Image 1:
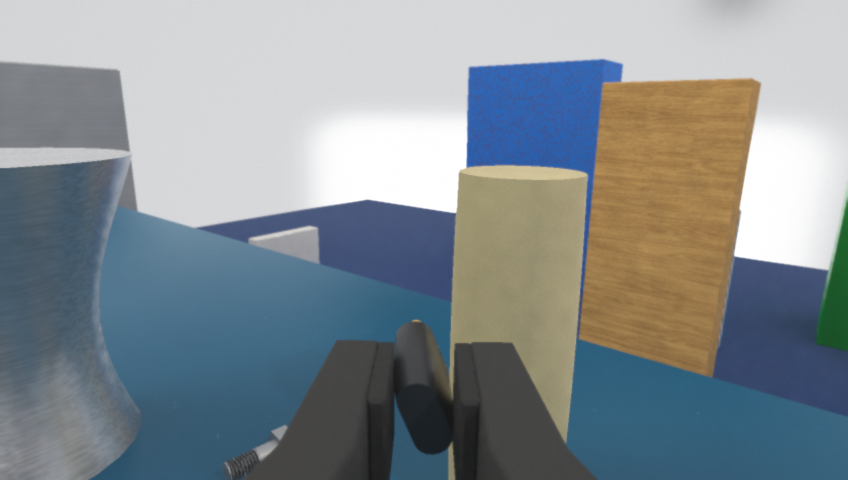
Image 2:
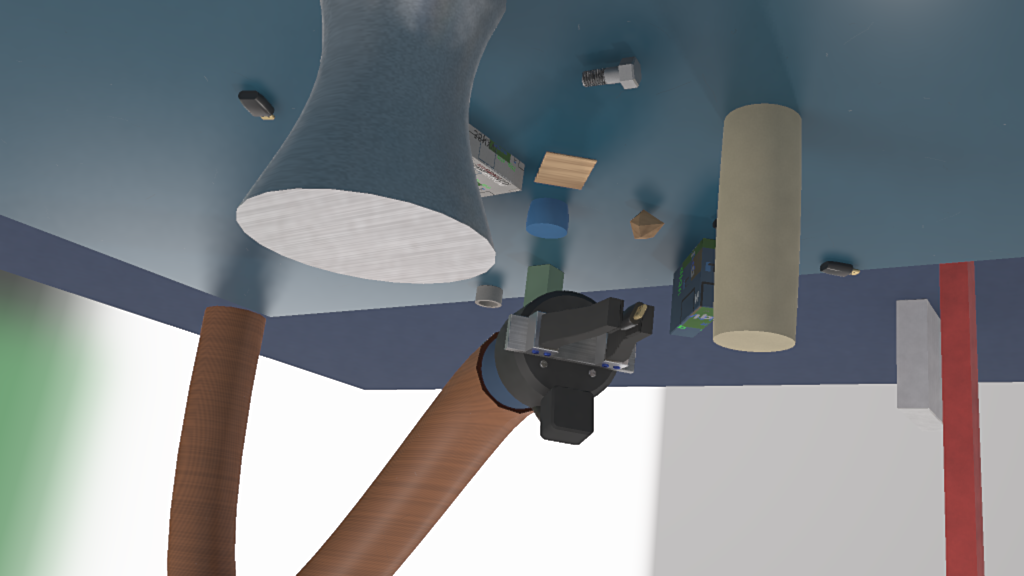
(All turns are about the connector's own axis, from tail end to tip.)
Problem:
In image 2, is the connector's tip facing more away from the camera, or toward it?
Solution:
Toward
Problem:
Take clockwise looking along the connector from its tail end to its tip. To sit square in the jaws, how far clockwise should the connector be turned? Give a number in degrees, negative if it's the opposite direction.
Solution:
21
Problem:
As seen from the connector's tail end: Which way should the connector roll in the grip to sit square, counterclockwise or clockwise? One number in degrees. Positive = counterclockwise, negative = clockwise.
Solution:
-21
